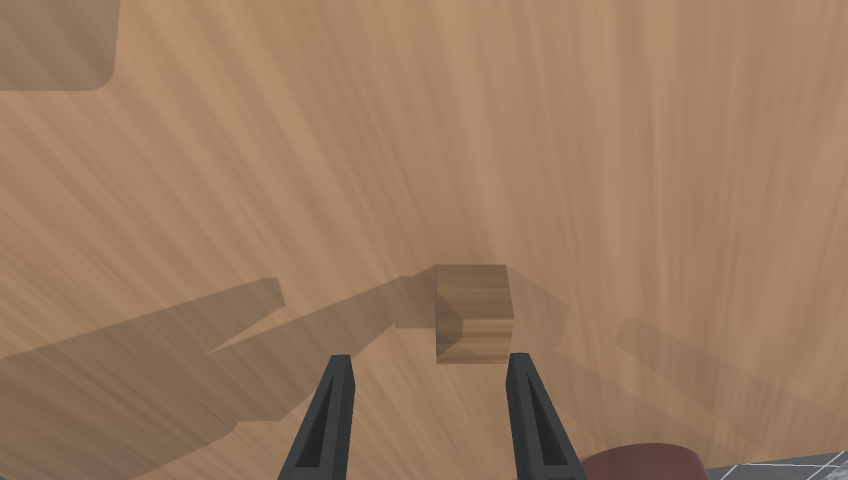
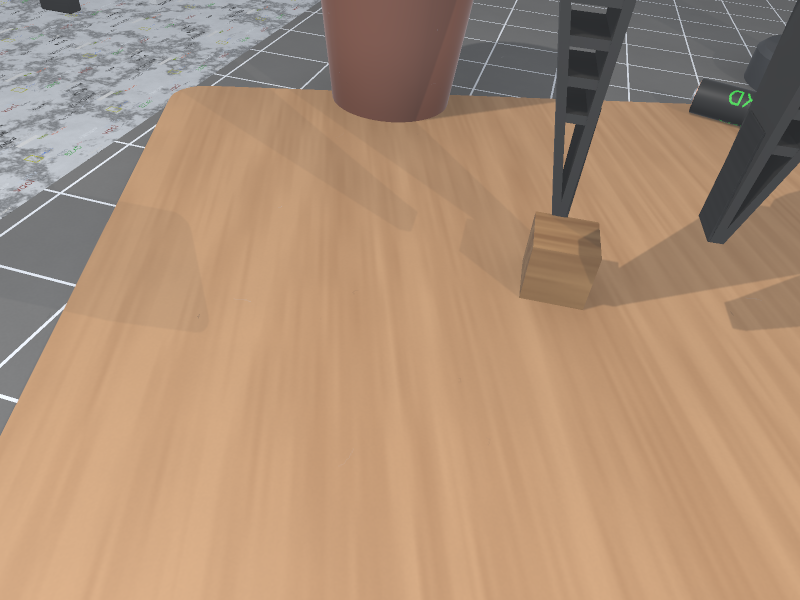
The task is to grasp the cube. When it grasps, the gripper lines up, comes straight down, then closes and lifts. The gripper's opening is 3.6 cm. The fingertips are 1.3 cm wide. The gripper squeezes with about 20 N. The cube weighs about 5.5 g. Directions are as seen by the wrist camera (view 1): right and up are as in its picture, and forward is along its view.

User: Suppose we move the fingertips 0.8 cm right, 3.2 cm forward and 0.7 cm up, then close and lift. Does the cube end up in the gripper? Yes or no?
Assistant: Yes
